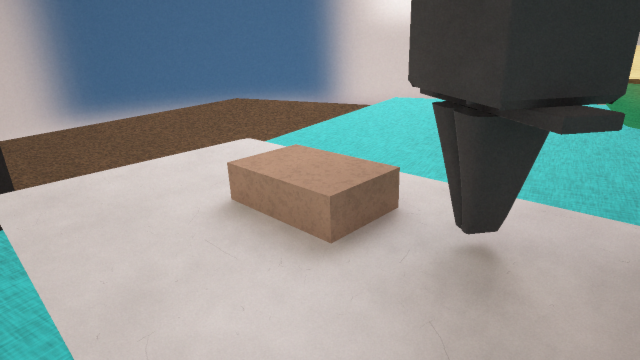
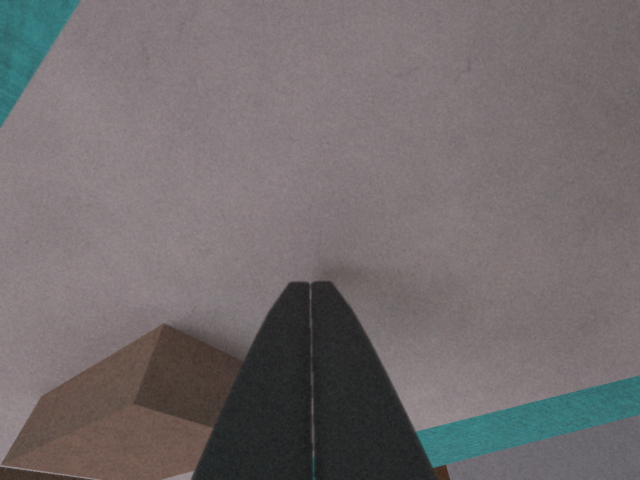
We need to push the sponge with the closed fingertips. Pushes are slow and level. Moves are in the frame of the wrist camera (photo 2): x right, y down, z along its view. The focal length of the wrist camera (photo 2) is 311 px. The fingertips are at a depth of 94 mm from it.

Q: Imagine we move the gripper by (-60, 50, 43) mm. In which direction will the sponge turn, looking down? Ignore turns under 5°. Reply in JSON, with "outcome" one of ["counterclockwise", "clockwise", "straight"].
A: {"outcome": "straight"}
